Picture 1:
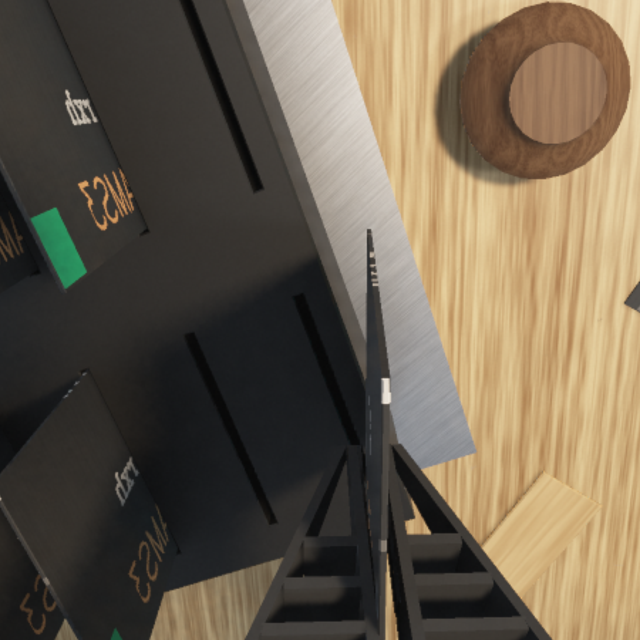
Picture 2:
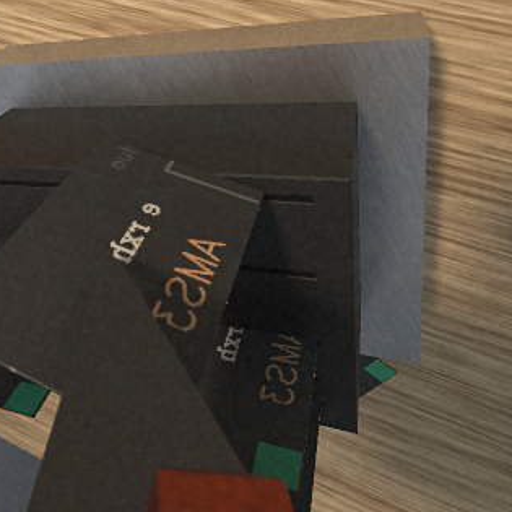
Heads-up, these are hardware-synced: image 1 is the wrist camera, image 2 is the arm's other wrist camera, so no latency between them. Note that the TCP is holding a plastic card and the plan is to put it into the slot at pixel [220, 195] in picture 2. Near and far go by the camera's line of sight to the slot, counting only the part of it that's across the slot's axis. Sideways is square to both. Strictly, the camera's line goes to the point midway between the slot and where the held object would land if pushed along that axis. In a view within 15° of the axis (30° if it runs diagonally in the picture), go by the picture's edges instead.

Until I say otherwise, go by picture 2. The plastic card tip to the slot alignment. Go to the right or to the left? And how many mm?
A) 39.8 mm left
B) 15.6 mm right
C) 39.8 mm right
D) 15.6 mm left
B
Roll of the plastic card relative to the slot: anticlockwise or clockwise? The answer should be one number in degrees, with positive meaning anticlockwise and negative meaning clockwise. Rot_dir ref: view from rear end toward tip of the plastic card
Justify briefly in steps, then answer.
Across its tip, its midline runs from x=107, y=139 to x=259, y=191
Matched to the slot, that would run from x=108, y=161 to x=262, y=167
So it's rolled about 19° clockwise
Answer: -19
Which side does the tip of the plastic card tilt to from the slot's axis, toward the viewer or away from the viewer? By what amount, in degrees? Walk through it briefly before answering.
Tip at x=180, y=164
50 mm back along its center line: x=117, y=264
If it were straight, that would be at x=118, y=257
The difference has a component of 6.9 px away from the viewer
At about 3.0 px/mm, that's 6.9 / 3.0 = 2.3 mm
Its rear end leans asin(2.3 / 50) = 3° that way, so its tip points toward the viewer
Answer: 3° toward
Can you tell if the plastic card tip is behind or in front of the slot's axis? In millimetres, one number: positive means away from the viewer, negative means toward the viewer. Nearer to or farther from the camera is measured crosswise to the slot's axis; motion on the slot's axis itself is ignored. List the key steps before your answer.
Picture 2: tip at x=180, y=164, slot at x=220, y=195
Picture 1: tip at x=368, y=344, slot at x=338, y=399
Let g be the gap along the axis, d the offset away from picture 2's camera, and s the offset to the right in picture 2
s ≈ -15.6 mm
In picture 2 it looks -3.4 mm out along the axis: 0.55 g + 0.83 d + 0.07 s = -3.4
In picture 1 it looks 7.7 mm across the axis (right is positive): -0.96 d - 0.27 s = 7.7
Solving: g = 1.3 mm, d = -3.6 mm
Answer: -3.6
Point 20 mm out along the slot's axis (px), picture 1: x=340, y=438
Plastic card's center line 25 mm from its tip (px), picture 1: x=370, y=387
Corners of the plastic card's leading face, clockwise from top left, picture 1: x=367, y=234, x=371, y=234, x=369, y=443, x=365, y=443
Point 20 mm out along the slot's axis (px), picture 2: x=203, y=230
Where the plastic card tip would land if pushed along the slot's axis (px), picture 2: x=181, y=162
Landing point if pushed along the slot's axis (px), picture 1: x=367, y=342
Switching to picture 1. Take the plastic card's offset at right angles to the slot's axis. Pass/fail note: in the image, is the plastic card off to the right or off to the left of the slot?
Off to the right
